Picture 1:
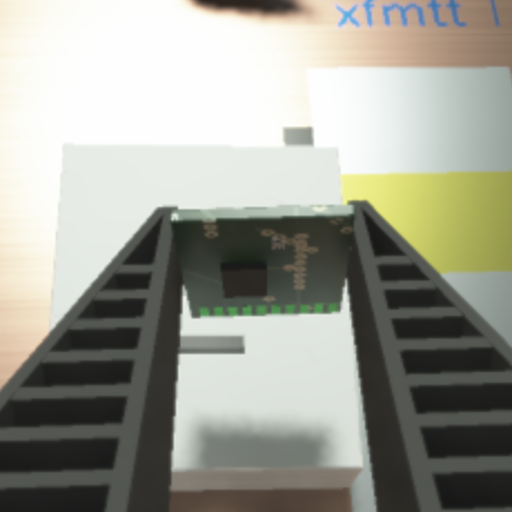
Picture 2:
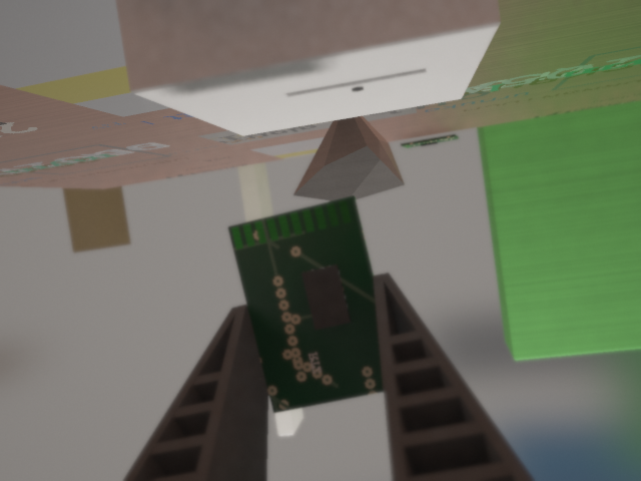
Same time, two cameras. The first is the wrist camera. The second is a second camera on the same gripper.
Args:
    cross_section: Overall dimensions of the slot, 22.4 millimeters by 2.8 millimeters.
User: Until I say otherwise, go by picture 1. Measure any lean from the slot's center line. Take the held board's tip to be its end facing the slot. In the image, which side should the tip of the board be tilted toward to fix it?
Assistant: Left
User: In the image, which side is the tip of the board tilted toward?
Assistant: Right
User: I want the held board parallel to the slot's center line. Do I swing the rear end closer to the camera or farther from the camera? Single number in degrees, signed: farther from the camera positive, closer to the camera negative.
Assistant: 1
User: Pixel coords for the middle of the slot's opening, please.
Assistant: (173, 344)
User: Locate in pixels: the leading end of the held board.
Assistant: (265, 310)
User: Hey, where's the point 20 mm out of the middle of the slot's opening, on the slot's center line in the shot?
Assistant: (173, 298)
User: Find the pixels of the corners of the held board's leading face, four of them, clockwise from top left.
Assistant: (191, 307), (339, 302), (340, 313), (191, 318)
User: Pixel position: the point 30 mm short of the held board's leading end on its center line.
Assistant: (262, 218)
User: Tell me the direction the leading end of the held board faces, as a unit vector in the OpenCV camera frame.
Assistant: [0.01, 0.48, 0.88]
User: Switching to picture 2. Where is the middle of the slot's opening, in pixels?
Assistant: (355, 83)
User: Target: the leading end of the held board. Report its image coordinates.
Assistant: (290, 211)
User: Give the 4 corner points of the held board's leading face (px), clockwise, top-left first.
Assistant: (227, 226), (353, 195), (354, 195), (230, 226)
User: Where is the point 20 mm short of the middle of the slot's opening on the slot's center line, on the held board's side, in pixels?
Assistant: (372, 208)
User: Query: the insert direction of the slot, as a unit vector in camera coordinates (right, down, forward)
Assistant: [-0.14, -0.99, -0.05]
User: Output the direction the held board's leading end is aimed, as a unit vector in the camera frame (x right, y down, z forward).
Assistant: [-0.24, -0.97, -0.03]
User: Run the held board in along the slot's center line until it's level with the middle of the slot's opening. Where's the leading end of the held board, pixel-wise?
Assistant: (273, 95)
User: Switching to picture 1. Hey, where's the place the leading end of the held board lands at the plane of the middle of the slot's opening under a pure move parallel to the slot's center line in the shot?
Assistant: (256, 352)
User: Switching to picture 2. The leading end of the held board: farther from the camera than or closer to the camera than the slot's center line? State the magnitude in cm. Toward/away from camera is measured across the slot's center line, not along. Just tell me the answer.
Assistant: Farther, 0.03 cm
